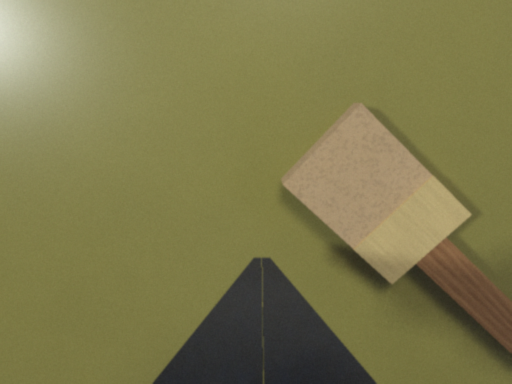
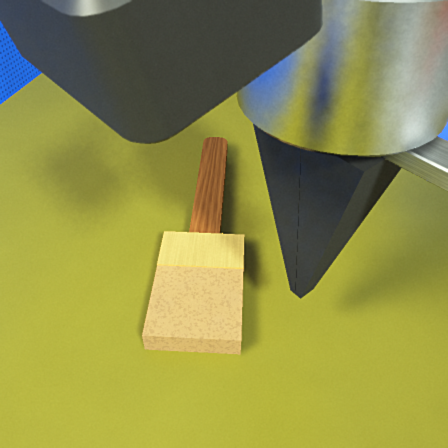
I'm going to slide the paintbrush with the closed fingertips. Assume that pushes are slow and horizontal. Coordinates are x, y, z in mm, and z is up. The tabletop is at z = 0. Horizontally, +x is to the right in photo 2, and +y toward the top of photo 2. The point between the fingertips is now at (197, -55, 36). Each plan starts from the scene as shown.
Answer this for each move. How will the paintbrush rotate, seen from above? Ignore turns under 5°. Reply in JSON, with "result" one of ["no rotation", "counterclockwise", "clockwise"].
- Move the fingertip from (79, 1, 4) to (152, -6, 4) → {"result": "counterclockwise"}
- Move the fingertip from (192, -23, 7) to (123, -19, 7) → {"result": "clockwise"}
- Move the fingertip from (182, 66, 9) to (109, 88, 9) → {"result": "counterclockwise"}
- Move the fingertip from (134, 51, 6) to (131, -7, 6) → {"result": "counterclockwise"}
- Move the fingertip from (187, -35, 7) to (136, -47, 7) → {"result": "clockwise"}
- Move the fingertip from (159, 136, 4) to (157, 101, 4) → {"result": "no rotation"}
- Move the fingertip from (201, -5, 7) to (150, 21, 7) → {"result": "counterclockwise"}
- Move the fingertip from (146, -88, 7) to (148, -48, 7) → {"result": "no rotation"}
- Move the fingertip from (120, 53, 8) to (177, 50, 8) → {"result": "clockwise"}
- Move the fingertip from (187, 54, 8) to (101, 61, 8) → {"result": "counterclockwise"}
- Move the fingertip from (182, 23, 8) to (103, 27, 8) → {"result": "counterclockwise"}
